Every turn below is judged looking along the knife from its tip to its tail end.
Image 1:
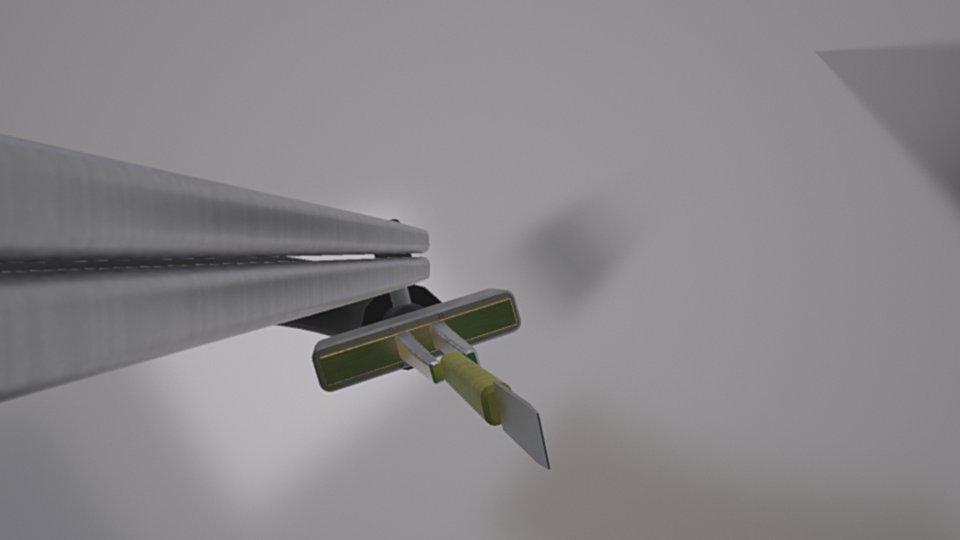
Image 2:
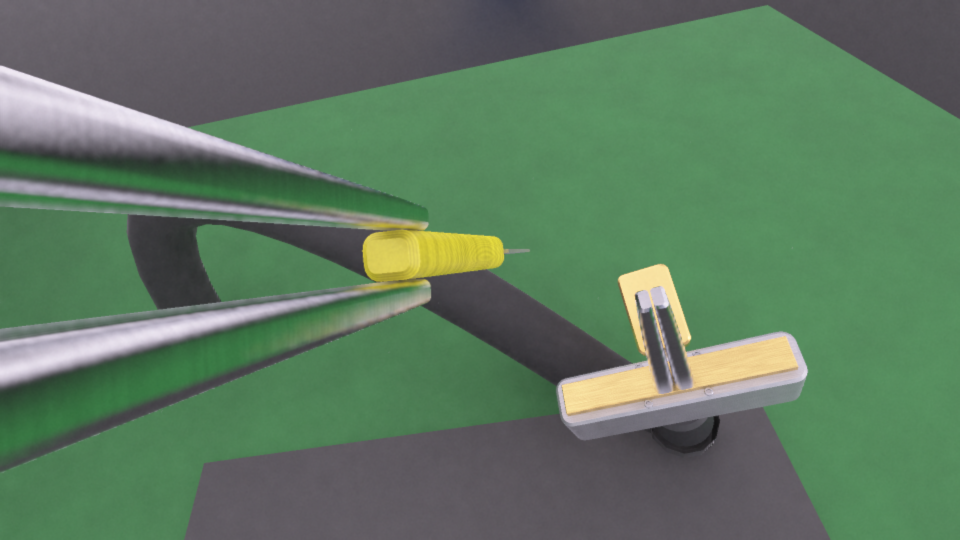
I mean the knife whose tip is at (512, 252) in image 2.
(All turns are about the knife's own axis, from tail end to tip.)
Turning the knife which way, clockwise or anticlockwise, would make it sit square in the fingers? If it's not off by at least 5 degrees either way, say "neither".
neither

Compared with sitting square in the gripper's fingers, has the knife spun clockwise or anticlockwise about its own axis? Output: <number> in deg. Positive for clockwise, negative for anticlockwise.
4
